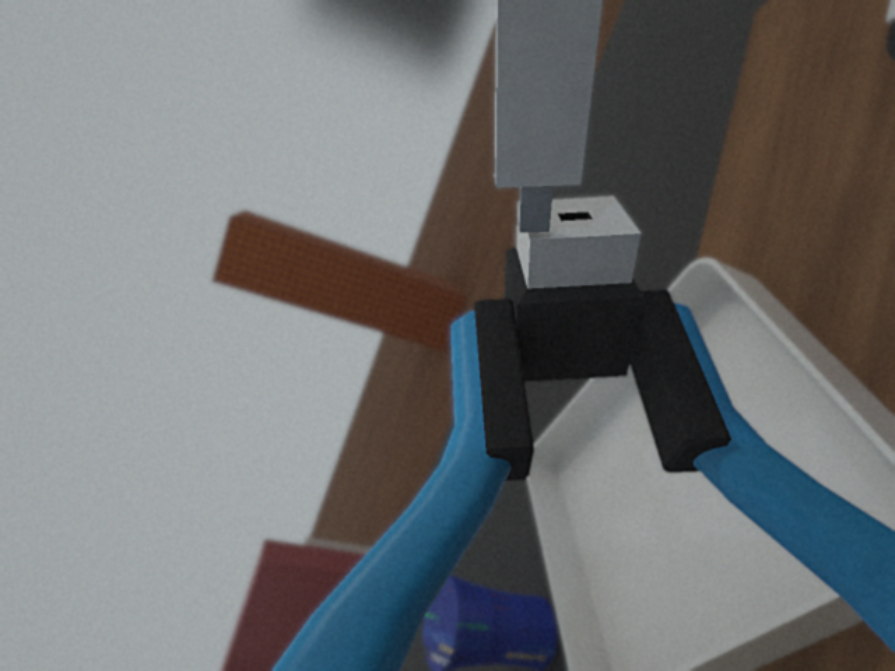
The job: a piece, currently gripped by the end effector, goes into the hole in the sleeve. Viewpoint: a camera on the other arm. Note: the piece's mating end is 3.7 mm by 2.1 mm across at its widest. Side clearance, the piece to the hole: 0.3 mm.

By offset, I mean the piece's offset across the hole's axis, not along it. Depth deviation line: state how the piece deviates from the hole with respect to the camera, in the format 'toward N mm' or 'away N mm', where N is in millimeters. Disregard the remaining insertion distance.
toward 6.2 mm
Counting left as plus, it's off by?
5.1 mm
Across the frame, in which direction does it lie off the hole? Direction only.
left
